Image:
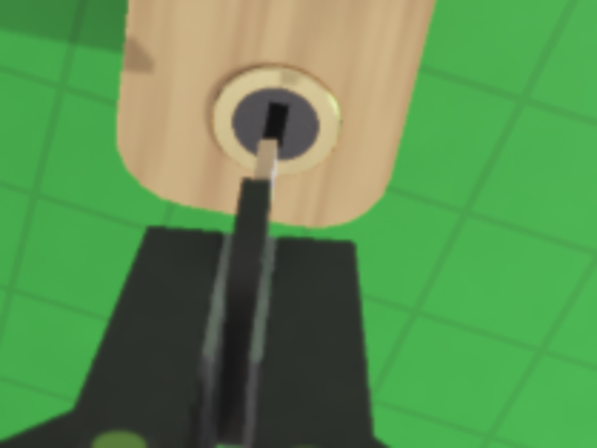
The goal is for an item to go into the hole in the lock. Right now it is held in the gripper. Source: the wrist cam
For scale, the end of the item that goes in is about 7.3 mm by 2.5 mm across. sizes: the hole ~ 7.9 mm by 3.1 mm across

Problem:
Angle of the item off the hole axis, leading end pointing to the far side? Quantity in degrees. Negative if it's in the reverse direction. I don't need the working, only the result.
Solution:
12
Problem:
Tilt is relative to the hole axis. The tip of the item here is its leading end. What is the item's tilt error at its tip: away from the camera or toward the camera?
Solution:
The tip is off by 12° away from the camera.
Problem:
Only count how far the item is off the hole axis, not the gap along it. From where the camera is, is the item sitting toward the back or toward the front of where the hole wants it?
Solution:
front
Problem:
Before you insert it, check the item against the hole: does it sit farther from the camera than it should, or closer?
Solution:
Closer
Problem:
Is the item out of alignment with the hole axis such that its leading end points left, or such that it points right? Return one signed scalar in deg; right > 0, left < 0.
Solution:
-1
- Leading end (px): [268, 155]
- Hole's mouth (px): [275, 124]
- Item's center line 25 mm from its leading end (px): [256, 232]
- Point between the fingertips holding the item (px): [245, 317]
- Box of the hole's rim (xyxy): [261, 101, 289, 148]
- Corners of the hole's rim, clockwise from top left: [269, 101], [289, 104], [281, 148], [261, 144]
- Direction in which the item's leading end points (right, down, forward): [0.14, -0.49, 0.86]
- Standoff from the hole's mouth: 13 mm
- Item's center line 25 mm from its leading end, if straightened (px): [245, 264]
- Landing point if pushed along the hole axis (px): [278, 103]
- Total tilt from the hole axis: 12°
